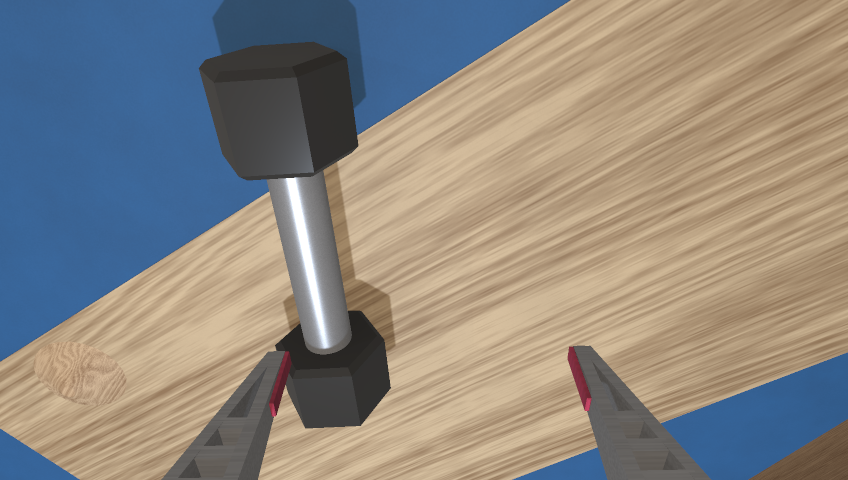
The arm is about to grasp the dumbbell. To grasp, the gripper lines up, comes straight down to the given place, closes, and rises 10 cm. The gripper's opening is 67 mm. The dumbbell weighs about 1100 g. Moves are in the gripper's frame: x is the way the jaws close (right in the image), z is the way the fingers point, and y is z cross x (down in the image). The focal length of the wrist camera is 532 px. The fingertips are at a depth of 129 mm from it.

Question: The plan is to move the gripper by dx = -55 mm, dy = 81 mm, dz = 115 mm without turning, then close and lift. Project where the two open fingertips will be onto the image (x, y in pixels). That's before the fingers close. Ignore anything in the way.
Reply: (253, 317) and (385, 315)

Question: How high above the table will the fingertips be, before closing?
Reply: 23 mm

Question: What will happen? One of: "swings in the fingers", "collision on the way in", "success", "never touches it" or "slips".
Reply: swings in the fingers

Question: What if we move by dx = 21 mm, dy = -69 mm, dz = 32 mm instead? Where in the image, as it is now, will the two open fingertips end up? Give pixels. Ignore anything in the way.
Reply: (366, 27) and (663, 20)

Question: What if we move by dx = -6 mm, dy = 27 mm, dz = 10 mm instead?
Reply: (292, 402) and (528, 398)
